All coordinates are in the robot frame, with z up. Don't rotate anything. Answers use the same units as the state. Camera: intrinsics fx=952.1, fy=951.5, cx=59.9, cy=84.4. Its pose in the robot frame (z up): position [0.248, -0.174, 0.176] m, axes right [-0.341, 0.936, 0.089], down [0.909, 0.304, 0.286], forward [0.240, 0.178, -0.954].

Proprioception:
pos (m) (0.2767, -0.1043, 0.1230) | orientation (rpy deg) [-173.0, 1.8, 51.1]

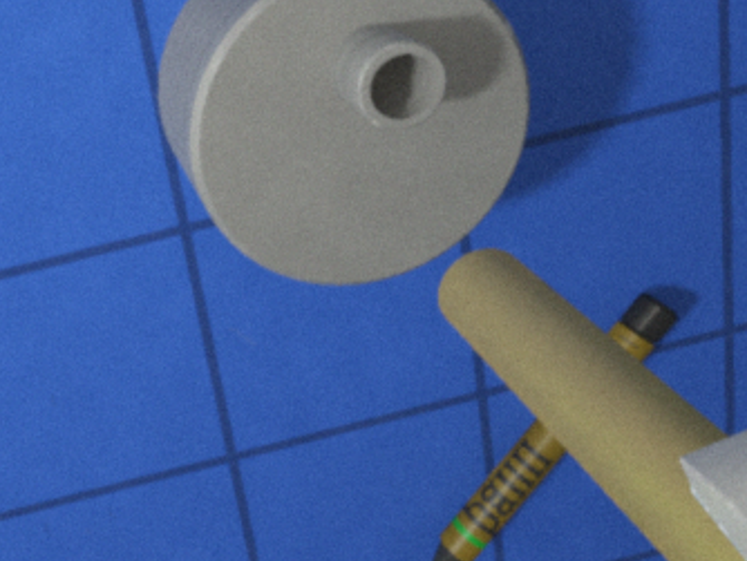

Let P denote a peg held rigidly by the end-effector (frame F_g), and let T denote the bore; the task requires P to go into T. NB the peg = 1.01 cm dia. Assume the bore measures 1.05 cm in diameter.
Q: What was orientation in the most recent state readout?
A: [-173.0, 1.8, 51.1]
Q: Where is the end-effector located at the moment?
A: (0.2767, -0.1043, 0.1230)
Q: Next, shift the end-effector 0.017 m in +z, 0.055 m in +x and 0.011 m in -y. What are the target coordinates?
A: (0.3317, -0.1153, 0.1400)
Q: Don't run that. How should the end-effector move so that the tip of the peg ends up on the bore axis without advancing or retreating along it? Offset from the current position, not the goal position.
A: (-0.0126, 0.0058, 0.0000)
